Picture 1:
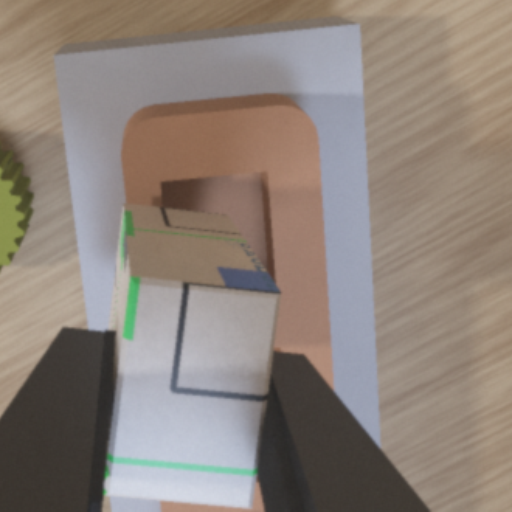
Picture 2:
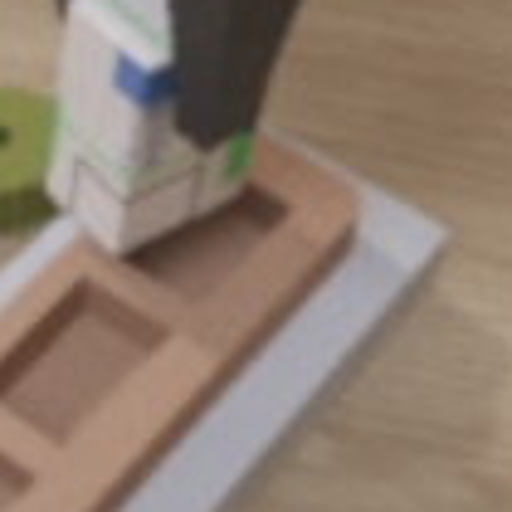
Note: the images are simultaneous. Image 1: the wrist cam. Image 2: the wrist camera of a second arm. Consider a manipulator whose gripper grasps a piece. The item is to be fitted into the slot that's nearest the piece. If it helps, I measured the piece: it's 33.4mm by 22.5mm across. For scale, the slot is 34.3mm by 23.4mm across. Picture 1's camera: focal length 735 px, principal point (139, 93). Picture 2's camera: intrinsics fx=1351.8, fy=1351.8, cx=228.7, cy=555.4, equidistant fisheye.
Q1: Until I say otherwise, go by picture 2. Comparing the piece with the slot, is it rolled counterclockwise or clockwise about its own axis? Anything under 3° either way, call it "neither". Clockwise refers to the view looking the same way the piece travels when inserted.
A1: clockwise
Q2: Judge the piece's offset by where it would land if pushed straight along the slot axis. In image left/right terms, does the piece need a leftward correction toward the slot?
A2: No
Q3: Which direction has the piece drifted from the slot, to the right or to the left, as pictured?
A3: It has drifted to the left.
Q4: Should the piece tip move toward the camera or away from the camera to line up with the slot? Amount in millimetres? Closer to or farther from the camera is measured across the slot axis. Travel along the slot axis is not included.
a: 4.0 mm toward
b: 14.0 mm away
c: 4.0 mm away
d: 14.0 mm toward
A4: a
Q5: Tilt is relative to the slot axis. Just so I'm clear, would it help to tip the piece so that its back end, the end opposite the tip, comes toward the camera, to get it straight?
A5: Yes
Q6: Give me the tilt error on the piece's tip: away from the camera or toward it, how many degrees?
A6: Toward the camera, 3°
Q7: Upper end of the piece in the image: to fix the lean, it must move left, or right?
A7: left
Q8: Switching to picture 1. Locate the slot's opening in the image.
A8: (220, 250)
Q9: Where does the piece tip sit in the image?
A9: (165, 284)
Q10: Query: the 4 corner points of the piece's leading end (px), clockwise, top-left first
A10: (126, 206), (222, 217), (204, 360), (109, 350)
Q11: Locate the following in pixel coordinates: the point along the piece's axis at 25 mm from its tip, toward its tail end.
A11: (176, 328)
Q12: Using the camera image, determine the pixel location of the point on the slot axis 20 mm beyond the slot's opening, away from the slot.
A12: (229, 291)
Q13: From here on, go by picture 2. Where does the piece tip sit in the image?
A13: (142, 194)
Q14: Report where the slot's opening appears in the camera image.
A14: (202, 228)
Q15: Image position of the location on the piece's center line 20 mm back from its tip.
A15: (156, 124)
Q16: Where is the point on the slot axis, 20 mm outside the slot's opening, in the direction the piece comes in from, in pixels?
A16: (207, 164)
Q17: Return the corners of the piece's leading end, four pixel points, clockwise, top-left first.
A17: (51, 193), (169, 136), (232, 196), (114, 257)
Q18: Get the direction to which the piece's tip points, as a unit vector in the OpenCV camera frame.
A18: [-0.18, 0.48, 0.86]
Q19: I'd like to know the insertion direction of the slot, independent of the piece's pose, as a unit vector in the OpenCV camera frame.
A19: [-0.06, 0.44, 0.90]
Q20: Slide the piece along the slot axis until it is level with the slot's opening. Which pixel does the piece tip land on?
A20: (142, 211)
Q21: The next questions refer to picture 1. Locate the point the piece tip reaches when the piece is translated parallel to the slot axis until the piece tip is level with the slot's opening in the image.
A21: (165, 272)
